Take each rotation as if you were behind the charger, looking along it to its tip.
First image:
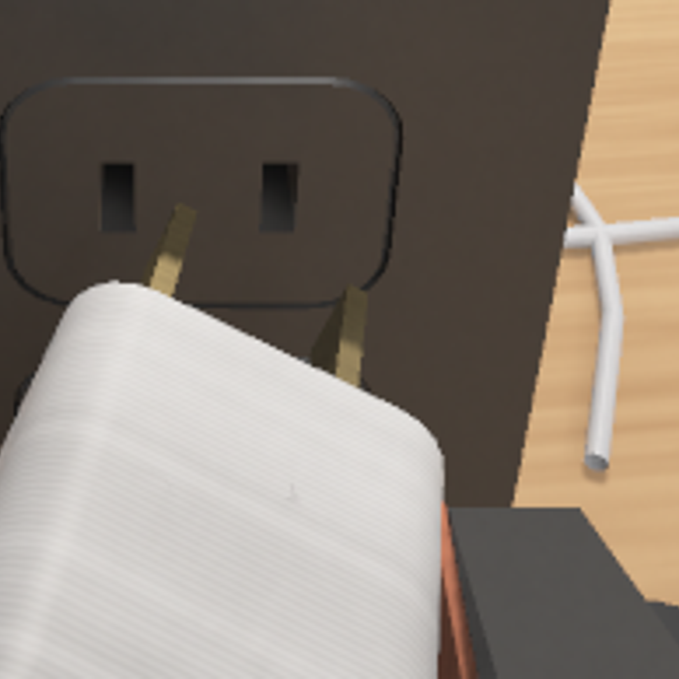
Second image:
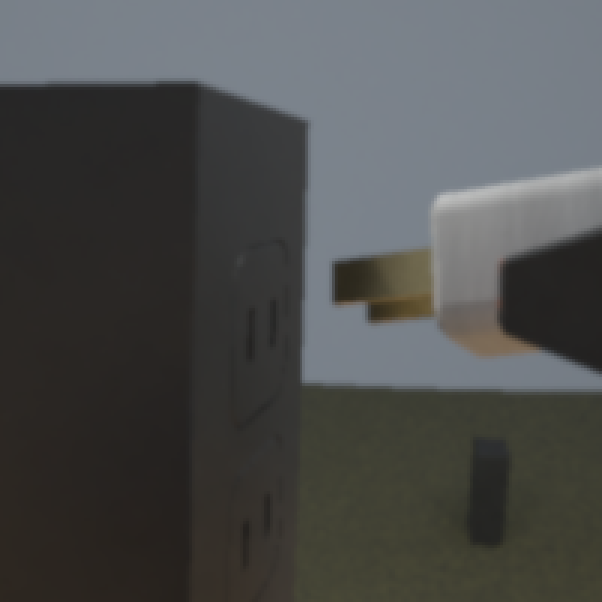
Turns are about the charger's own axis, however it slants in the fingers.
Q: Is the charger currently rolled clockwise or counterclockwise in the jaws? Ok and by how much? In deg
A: 21.4° clockwise
